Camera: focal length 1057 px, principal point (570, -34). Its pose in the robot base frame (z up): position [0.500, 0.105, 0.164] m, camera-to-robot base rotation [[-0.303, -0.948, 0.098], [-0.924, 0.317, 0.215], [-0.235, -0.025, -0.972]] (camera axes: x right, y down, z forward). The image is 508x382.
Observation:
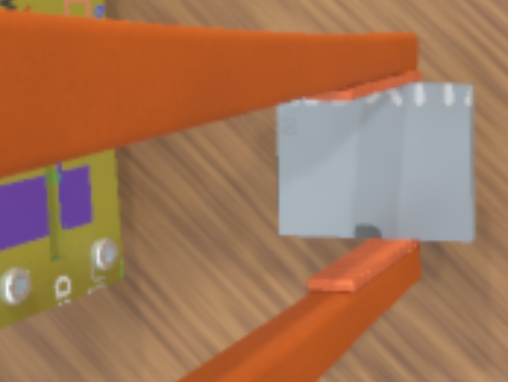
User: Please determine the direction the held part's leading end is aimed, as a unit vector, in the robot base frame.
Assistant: [0.30, 0.95, 0.04]

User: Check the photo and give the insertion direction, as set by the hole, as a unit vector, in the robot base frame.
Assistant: [0.22, 0.98, 0.00]

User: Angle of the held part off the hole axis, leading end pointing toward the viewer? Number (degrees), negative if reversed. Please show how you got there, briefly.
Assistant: Leading end at (280, 158)
30 mm back along its center line: (460, 161)
If it were straight, that would be at (457, 146)
The difference has a component of 3.4 px away from the viewer
At about 2.25 px/mm, that's 3.4 / 2.25 = 1.5 mm
Its back end leans asin(1.5 / 30) = 3° that way, so its leading end points toward the viewer
=> +3

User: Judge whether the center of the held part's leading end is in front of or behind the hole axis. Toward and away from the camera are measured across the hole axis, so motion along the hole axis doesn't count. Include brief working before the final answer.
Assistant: Leading end at (280, 158), hole at (53, 178)
Gap along the axis ≈ 35.5 mm
Pushed straight in, it lands at (88, 170)
Its miss has a component of 34.5 px away from the viewer
Scale that way ≈ 4.27 px/mm
Offset = 34.5 / 4.27 = 8.1 mm
=> behind
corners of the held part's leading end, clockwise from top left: (276, 83), (282, 82), (283, 231), (277, 235)
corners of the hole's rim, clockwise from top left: (40, 99), (56, 97), (67, 255), (51, 261)
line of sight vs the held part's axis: 64°
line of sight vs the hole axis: 50°
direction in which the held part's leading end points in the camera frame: [-0.98, 0.02, 0.19]
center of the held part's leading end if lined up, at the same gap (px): (253, 165)
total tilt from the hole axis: 5°
